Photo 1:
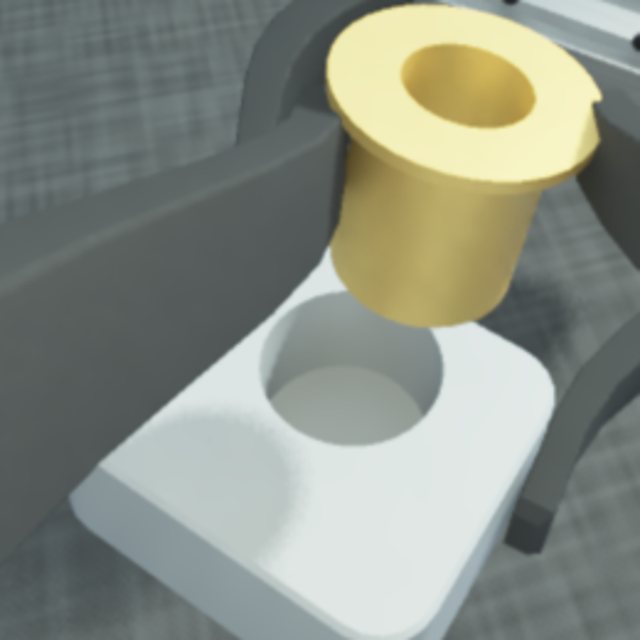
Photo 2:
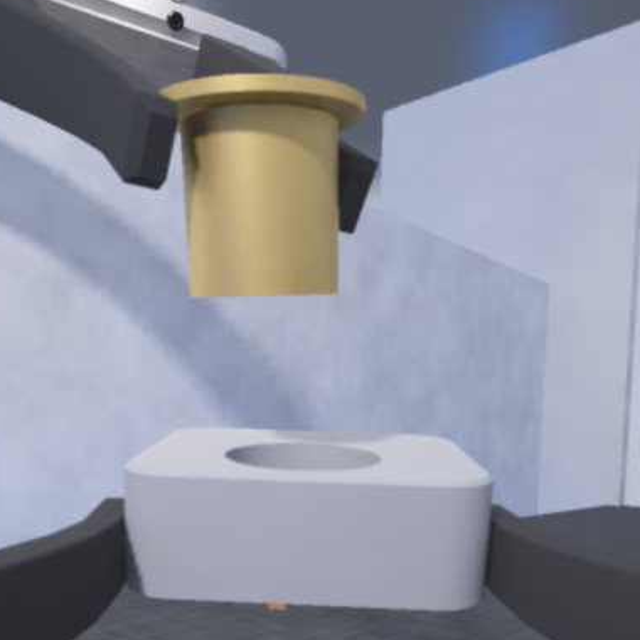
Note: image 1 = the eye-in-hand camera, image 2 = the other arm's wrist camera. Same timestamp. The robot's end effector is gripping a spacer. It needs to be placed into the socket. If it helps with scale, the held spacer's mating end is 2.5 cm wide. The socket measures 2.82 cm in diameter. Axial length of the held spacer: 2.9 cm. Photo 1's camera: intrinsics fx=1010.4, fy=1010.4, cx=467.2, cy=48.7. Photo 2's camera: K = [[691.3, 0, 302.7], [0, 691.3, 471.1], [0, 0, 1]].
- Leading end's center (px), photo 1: (421, 254)
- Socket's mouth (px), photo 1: (352, 363)
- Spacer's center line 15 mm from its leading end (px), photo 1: (444, 172)
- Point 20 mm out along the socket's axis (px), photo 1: (364, 275)
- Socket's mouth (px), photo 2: (303, 455)
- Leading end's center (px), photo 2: (264, 295)
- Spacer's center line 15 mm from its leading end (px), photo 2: (261, 201)
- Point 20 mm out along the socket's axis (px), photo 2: (306, 342)
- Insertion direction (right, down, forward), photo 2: [-0.03, 0.98, 0.20]
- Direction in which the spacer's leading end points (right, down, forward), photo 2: [0.02, 0.97, 0.26]
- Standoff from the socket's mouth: 27.7 mm
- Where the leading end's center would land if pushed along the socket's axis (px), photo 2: (261, 455)
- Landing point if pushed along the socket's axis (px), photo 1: (399, 378)
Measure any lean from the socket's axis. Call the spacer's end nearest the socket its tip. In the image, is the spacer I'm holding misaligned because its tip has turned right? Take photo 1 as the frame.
No
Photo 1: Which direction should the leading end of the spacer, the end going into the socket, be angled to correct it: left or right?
right
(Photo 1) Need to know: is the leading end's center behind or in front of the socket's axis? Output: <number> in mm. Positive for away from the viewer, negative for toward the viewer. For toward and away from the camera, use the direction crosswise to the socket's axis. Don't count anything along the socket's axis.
-1.7
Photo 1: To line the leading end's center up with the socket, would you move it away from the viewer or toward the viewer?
Away
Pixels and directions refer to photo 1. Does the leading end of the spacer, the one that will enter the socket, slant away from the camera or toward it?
toward
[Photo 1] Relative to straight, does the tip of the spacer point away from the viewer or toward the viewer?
toward
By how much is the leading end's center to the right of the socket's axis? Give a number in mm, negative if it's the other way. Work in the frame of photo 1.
7.3
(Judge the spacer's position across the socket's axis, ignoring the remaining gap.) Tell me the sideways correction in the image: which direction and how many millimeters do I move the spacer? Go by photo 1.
Left, 7.3 mm
